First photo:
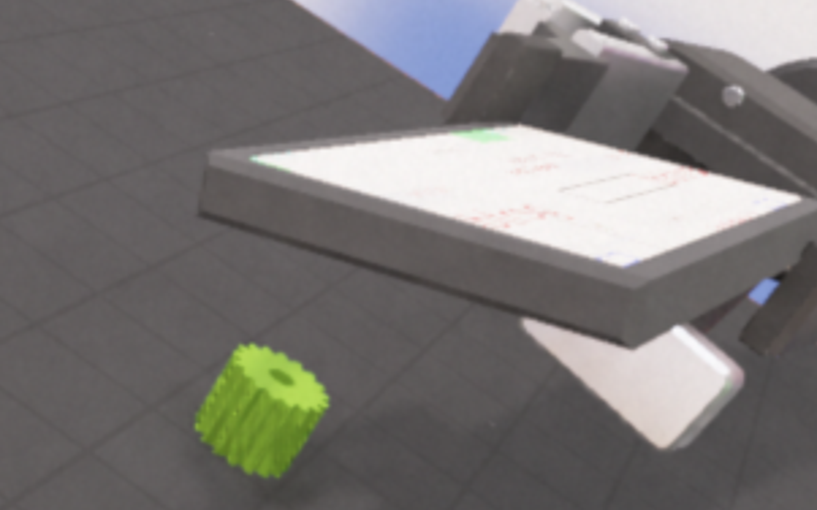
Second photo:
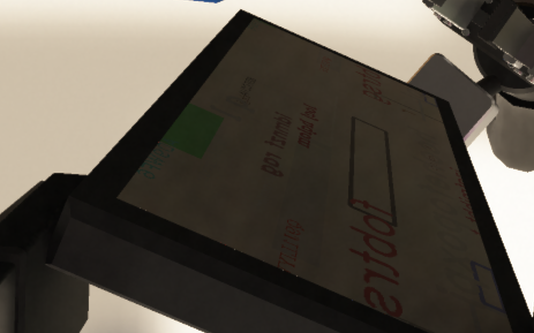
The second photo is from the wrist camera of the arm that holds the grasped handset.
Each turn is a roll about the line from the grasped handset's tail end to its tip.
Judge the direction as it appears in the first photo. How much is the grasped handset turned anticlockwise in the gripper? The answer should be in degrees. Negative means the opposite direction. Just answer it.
19.8
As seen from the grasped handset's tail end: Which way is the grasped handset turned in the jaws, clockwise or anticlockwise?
Clockwise
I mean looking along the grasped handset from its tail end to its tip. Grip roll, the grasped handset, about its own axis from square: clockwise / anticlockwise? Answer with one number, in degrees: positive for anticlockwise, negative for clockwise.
-19.8
